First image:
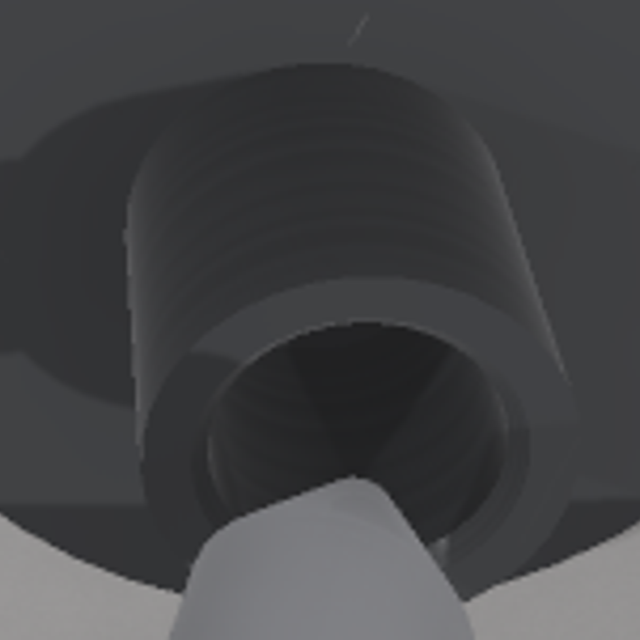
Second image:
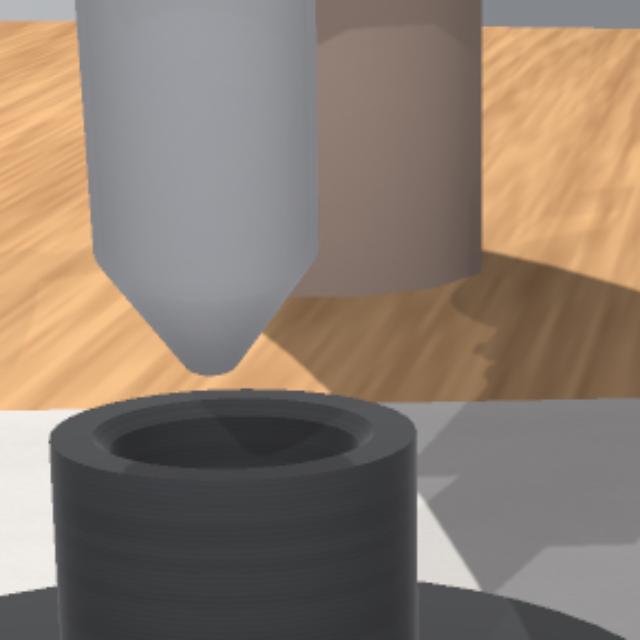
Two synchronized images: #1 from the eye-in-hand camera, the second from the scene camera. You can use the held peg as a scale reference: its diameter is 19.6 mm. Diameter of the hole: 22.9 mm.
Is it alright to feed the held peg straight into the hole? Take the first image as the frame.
No. Swing the held peg's back end 18° right and 5° farther from the camera, pivoting on its tip. Move the held peg 2 mm farther from the camera. Then slide it straight in.
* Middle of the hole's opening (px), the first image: (360, 458)
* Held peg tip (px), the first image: (360, 506)
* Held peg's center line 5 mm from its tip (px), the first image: (347, 555)
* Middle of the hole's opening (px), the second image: (233, 431)
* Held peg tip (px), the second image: (211, 361)
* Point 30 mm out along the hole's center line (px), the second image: (223, 97)
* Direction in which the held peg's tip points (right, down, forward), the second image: [-0.02, 0.79, 0.61]
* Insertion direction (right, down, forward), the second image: [0.00, 0.94, 0.34]
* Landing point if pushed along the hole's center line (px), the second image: (213, 435)
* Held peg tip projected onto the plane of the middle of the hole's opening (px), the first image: (347, 439)
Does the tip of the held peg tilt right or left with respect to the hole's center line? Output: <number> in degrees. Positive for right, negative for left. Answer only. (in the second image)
0
